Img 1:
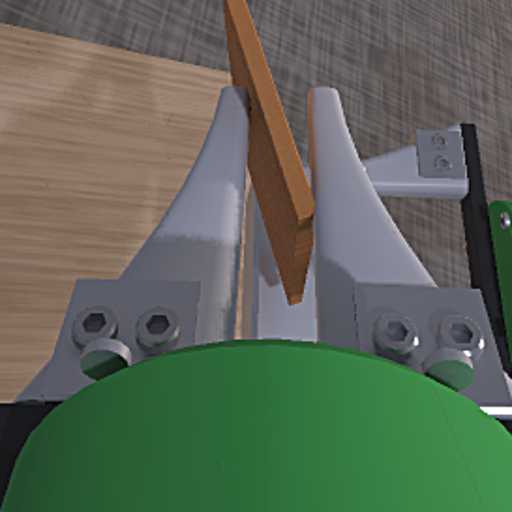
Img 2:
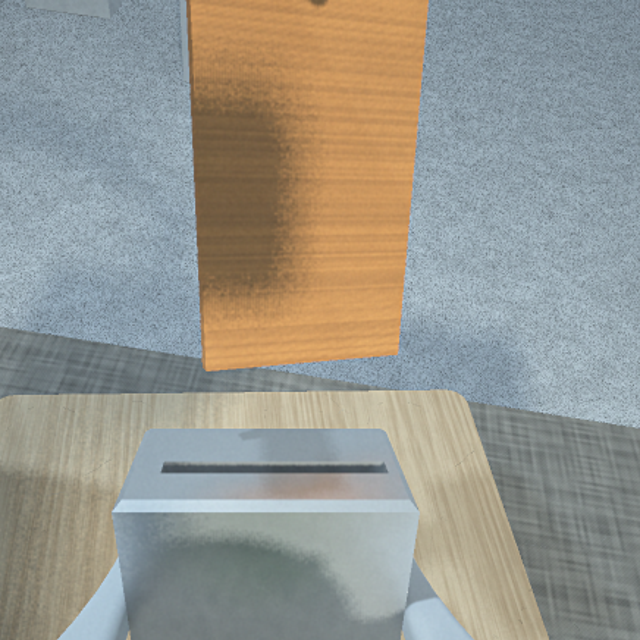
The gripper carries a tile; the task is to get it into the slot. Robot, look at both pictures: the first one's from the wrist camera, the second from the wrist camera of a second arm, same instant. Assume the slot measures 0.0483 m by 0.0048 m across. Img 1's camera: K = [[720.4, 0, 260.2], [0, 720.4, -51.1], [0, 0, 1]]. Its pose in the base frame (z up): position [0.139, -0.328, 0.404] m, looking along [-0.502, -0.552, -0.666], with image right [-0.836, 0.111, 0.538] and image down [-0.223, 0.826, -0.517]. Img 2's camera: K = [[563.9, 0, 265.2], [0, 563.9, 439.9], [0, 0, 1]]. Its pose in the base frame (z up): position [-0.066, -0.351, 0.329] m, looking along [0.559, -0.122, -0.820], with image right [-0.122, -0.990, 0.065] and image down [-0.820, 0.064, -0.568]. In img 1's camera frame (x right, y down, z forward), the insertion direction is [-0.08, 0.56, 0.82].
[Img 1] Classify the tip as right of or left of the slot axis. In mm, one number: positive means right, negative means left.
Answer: -18.0

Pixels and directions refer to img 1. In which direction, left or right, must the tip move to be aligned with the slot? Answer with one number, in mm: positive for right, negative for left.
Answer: 18.0

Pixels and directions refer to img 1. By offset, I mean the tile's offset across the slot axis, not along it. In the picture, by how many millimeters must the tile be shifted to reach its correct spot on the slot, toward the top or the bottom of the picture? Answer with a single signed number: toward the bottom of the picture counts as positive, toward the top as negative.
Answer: +7.5 mm

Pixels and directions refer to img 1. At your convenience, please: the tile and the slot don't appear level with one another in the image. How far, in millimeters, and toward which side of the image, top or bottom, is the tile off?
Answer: Toward the top, 7.5 mm

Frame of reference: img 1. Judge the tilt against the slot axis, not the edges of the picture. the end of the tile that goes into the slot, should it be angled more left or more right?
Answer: left

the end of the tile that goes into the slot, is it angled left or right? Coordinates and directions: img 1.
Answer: right

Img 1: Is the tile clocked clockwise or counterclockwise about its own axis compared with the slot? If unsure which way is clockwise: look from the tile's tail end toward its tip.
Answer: Counterclockwise

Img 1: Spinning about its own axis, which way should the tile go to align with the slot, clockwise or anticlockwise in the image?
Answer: It should go clockwise.

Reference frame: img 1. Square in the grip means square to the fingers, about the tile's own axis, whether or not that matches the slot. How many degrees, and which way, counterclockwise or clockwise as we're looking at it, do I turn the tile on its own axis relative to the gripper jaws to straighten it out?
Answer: 19 degrees clockwise

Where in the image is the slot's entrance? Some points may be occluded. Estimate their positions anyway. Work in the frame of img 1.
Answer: (324, 258)

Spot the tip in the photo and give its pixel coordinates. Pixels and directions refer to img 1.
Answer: (268, 214)

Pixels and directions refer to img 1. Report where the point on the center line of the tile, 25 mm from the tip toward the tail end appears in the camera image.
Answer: (267, 188)

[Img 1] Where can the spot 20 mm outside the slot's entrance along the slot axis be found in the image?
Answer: (335, 242)

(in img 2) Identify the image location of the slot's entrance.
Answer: (274, 467)

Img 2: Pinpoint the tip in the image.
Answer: (304, 361)

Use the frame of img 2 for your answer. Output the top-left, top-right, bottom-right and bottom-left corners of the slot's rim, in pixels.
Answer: (164, 461), (384, 461), (388, 473), (160, 473)

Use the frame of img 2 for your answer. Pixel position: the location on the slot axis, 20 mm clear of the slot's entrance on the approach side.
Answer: (275, 380)

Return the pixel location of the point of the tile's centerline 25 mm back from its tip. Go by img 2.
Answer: (307, 246)

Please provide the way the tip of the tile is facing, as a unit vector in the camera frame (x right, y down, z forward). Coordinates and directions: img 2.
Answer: [0.00, 0.93, 0.37]

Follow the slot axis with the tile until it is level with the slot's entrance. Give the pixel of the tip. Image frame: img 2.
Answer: (302, 429)

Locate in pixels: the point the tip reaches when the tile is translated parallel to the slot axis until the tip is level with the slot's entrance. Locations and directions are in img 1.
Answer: (262, 230)

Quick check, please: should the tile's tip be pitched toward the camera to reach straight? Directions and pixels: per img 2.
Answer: No

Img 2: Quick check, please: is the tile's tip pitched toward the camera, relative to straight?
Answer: Yes
